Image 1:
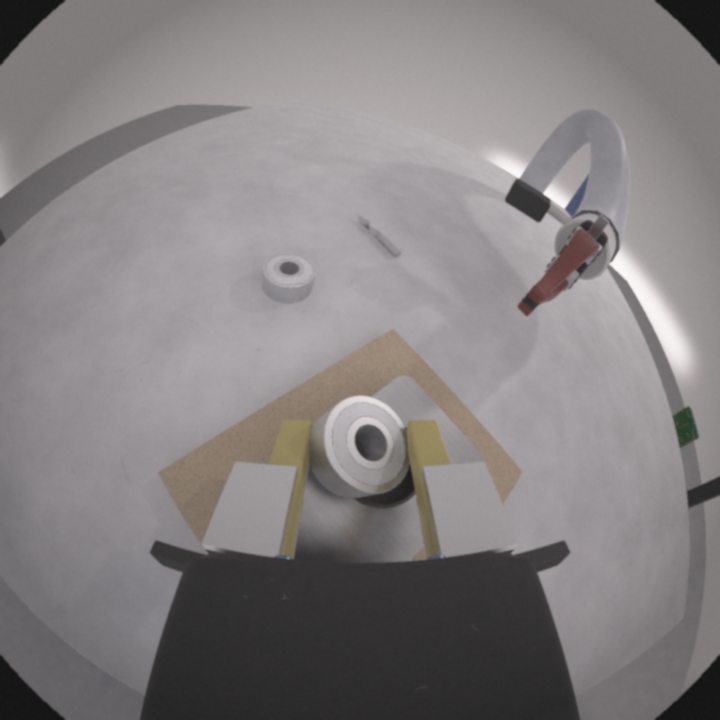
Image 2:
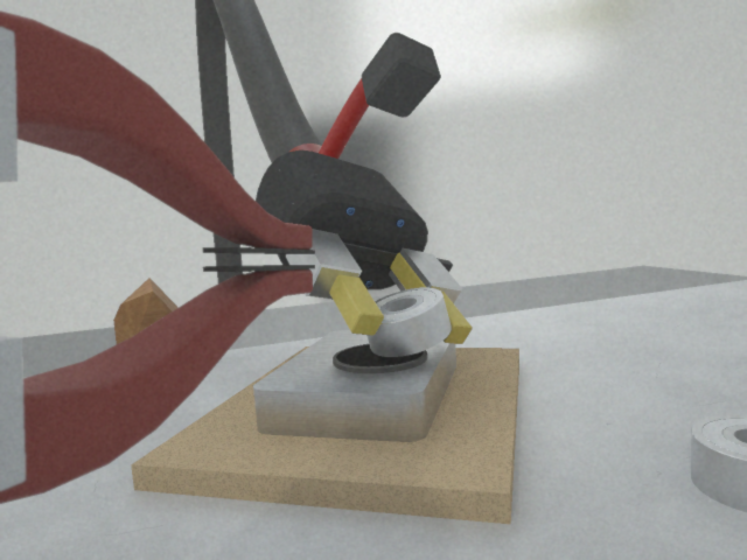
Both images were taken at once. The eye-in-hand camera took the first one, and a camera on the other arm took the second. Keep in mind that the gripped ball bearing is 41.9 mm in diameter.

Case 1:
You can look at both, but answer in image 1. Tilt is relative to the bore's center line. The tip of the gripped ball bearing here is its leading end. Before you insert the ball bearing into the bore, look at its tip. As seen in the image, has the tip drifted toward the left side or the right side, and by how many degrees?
The left side, 16 degrees
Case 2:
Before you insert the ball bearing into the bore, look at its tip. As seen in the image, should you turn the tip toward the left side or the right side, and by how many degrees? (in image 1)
The right side, 16 degrees
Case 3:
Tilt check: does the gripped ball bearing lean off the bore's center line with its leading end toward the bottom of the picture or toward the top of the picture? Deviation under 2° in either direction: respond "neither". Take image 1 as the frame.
neither
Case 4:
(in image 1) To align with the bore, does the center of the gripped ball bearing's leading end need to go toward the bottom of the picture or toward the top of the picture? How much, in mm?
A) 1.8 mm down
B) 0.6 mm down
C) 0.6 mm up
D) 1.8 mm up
A
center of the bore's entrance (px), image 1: (383, 461)
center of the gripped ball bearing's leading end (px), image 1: (350, 452)
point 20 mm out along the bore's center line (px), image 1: (399, 450)
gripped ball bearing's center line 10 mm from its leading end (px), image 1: (361, 447)
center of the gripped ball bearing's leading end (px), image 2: (410, 336)
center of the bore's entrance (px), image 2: (379, 353)
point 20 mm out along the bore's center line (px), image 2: (377, 313)
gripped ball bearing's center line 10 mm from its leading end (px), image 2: (405, 318)
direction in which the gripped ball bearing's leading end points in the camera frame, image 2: [0.28, 0.92, 0.28]
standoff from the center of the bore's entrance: 5.8 mm
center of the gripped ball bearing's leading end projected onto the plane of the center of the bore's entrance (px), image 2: (411, 347)
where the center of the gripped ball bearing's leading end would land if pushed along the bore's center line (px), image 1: (347, 455)
